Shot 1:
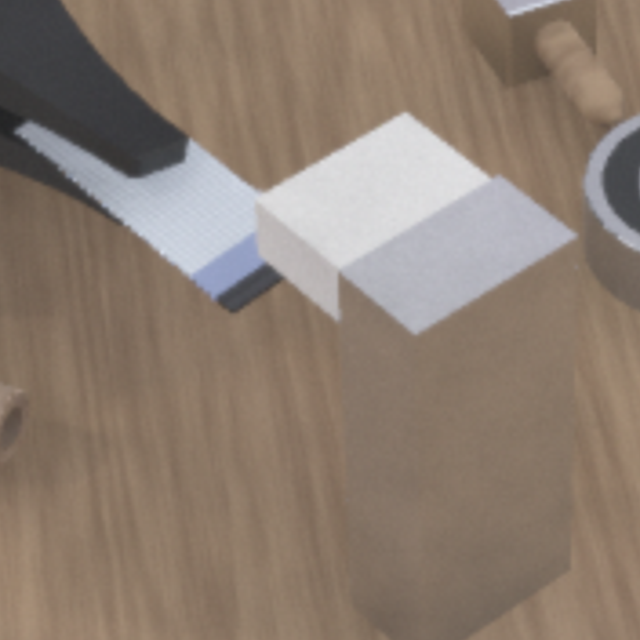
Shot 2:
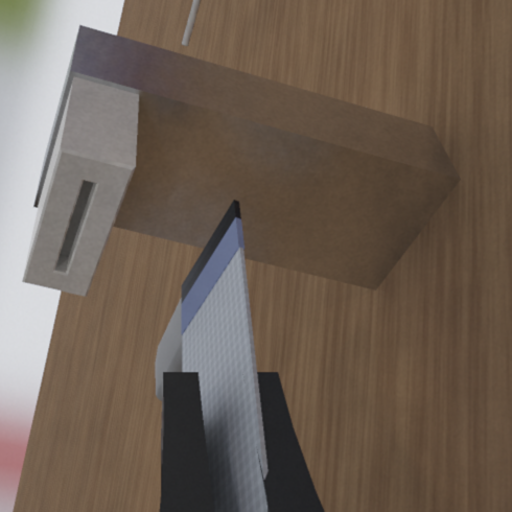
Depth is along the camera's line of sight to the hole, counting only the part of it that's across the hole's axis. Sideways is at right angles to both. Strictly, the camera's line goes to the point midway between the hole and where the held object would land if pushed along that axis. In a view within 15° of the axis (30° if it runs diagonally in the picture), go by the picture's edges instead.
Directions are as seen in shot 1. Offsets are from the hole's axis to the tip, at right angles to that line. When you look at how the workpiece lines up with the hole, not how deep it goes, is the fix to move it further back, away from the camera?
No
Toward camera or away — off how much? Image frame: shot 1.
12.3 mm away from the camera.
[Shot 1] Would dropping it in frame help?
No
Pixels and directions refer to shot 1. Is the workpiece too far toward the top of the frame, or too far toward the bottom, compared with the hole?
Too far toward the bottom
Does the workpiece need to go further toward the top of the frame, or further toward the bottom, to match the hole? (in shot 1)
Further toward the top
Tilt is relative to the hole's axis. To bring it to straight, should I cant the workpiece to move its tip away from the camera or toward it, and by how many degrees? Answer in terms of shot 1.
Tip toward the camera, 2.4°
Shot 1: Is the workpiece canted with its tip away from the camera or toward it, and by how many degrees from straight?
Tip away from the camera, 2.4°
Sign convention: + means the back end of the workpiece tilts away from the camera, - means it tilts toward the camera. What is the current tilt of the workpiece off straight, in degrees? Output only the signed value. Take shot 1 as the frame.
-2.4
